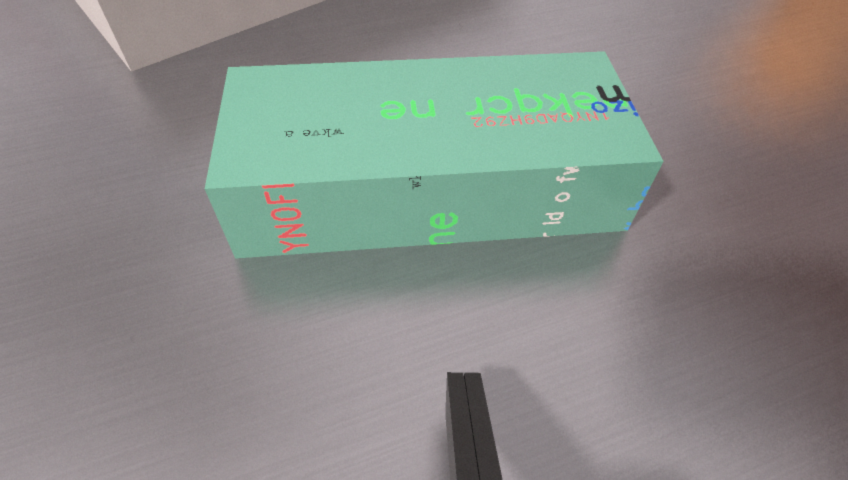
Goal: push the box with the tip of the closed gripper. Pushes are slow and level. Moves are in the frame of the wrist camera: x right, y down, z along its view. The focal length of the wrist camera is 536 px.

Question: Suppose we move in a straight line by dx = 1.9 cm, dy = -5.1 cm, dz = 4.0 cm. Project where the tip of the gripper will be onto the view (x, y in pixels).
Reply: (519, 167)

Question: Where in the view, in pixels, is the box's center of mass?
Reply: (429, 149)

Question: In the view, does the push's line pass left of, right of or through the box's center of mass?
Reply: Right of it

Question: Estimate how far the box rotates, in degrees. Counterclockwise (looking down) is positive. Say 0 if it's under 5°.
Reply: 17

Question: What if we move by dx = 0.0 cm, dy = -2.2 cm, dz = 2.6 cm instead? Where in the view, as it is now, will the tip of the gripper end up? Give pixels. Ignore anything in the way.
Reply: (455, 274)
